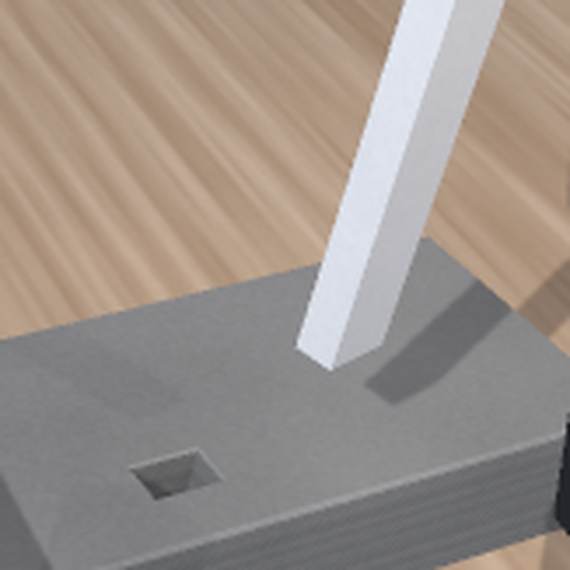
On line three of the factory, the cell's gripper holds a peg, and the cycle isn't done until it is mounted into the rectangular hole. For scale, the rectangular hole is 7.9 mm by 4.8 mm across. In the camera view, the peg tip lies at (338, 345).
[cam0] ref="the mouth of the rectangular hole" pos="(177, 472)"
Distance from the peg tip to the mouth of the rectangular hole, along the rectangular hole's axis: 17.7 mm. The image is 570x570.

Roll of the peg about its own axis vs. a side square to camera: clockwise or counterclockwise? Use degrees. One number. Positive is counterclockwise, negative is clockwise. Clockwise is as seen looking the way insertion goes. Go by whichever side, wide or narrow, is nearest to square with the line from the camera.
-30

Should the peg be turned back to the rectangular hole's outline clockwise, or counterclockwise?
clockwise

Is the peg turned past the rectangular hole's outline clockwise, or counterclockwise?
counterclockwise

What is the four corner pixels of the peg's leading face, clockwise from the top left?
(295, 346), (347, 321), (381, 345), (330, 370)

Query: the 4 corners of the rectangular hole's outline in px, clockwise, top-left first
(131, 467), (197, 448), (223, 478), (156, 497)

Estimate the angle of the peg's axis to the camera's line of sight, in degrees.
55°

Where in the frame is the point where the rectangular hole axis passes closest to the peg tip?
(210, 333)

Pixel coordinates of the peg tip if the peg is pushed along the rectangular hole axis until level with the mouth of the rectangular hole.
(296, 484)
